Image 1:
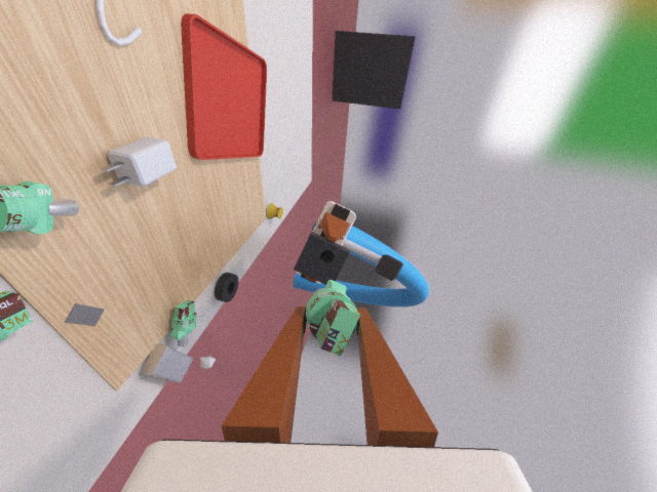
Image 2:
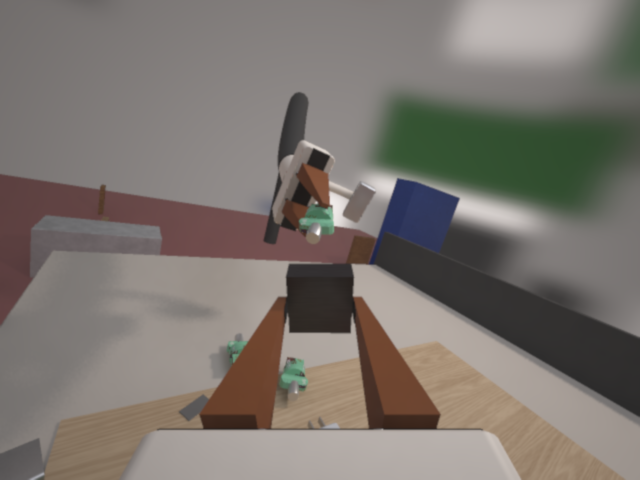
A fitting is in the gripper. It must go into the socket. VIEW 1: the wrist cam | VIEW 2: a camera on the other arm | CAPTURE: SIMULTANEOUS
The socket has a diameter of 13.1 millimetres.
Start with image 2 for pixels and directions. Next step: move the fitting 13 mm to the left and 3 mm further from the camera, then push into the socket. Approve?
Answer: Not yet. That move goes the wrong way. Swing the fitting's back end 8° to the left and 9° further from the camera, pivoting on its tip. Shift the fitting 13 mm to the right and 3 mm further from the camera. Then slide it straight in.
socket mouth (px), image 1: (327, 257)
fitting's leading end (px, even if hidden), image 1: (321, 297)
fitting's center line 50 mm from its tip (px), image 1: (337, 326)
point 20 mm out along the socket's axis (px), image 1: (326, 262)
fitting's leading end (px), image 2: (312, 238)
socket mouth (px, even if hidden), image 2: (329, 286)
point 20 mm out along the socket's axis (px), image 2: (328, 270)
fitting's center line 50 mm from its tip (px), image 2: (321, 211)
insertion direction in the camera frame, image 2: [-0.01, 0.41, -0.91]
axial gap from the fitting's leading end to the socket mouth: 68 mm
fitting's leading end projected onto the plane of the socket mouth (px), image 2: (309, 282)
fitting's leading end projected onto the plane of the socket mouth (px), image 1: (324, 270)

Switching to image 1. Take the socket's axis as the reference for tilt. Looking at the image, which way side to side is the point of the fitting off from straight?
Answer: Left

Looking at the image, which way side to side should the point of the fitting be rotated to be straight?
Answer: Right
